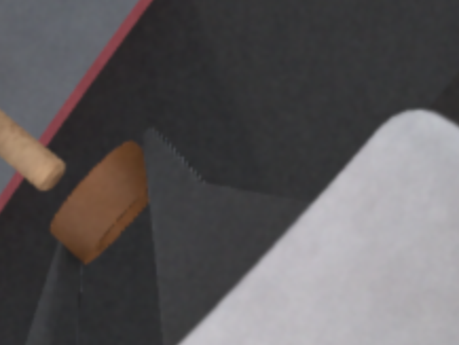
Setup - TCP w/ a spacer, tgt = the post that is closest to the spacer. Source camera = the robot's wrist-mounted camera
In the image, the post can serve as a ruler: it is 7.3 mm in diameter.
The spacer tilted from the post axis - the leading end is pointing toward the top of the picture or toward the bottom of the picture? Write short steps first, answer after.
Leading end at [92, 186]
10 mm back along its center line: [128, 220]
If it were straight, that would be at [130, 218]
The difference has a component of 2.3 px toward the bottom of the picture
At about 5.07 px/mm, that's 2.3 / 5.07 = 0.5 mm
Its tail end leans asin(0.5 / 10) = 3° that way, so its leading end points toward the top of the picture
Answer: up
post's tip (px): [55, 179]
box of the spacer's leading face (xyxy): [49, 140, 133, 231]
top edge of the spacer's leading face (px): [133, 141]
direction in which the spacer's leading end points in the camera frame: [-0.73, -0.67, 0.15]
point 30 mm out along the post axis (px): [171, 276]

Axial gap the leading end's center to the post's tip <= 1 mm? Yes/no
no
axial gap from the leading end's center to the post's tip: 6.5 mm
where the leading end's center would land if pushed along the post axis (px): [67, 166]
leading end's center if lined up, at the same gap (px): [80, 200]
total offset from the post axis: 3.6 mm
